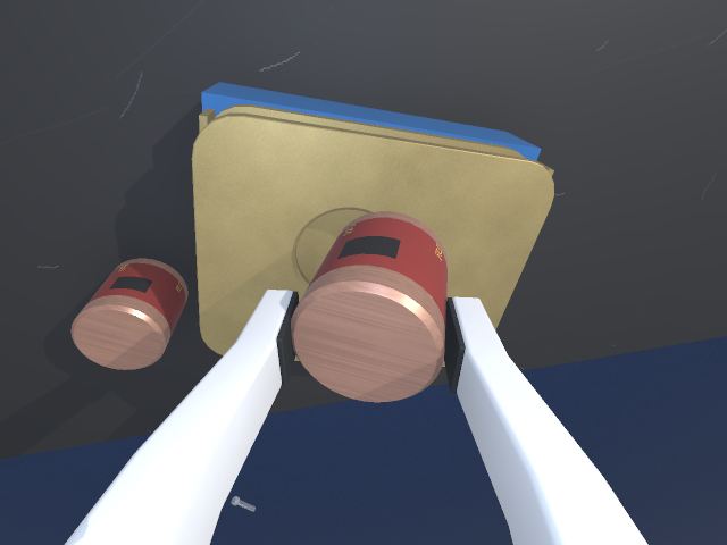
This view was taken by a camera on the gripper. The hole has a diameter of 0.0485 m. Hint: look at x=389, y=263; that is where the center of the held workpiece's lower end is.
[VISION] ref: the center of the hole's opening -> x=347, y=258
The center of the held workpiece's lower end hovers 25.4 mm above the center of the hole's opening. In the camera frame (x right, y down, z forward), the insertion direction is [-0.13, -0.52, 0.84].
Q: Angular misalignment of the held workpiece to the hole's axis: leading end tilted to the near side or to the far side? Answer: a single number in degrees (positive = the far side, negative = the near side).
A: +5

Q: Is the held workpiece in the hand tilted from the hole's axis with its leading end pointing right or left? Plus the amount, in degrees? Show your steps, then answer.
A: Leading end at x=389, y=263
50 mm back along its center line: x=365, y=344
If it were straight, that would be at x=419, y=346
The difference has a component of 51.8 px left
At about 3.3 px/mm, that's 51.8 / 3.3 = 15.7 mm
Its tail end leans asin(15.7 / 50) = 18° that way, so its leading end points right
So: 18° right

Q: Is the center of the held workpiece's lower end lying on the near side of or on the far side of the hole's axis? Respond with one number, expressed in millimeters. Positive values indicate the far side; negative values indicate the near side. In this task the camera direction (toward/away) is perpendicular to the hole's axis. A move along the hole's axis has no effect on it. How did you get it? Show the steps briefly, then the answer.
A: Leading end at x=389, y=263, hole at x=347, y=258
Gap along the axis ≈ 25.4 mm
Pushed straight in, it lands at x=379, y=235
Its miss has a component of 13.6 px to the near side
Scale that way ≈ 1.85 px/mm
Offset = 13.6 / 1.85 = 7.4 mm
So: -7.4
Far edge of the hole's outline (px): x=358, y=297
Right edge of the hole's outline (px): x=395, y=245
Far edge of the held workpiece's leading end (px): x=398, y=305
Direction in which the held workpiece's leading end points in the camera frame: [0.20, -0.51, 0.83]
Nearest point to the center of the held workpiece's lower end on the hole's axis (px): x=352, y=288
